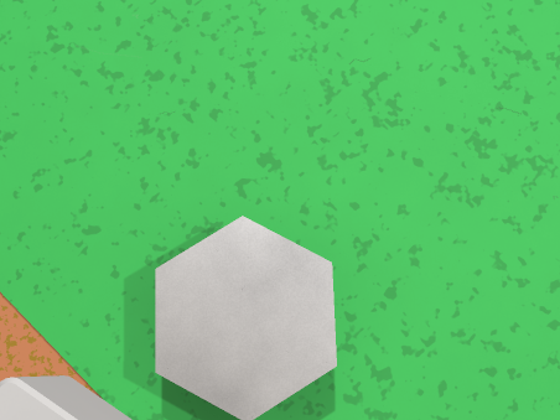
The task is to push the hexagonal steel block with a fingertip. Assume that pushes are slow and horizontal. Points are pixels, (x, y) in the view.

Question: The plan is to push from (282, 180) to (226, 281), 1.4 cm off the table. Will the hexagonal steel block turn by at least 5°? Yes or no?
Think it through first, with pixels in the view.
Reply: In the view, it goes mostly down.
The center of mass is at (246, 318).
The push's line passes left of the center of mass.
Pushing down, left of the center of mass, turns it counterclockwise.
Answer: Yes
